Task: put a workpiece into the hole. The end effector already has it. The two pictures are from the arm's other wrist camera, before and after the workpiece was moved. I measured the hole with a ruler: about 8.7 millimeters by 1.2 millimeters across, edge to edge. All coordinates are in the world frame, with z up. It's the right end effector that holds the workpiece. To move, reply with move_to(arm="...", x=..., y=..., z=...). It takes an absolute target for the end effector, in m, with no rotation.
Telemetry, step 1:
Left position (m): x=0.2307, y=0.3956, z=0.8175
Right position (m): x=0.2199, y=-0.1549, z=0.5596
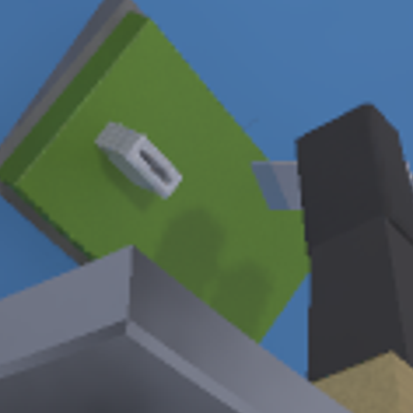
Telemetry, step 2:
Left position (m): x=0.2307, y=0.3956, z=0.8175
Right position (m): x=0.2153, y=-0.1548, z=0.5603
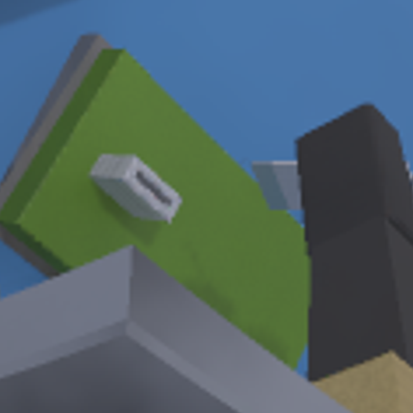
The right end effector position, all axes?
x=0.2153, y=-0.1548, z=0.5603
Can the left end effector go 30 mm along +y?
move_to(arm="left", x=0.2307, y=0.4256, z=0.8175)
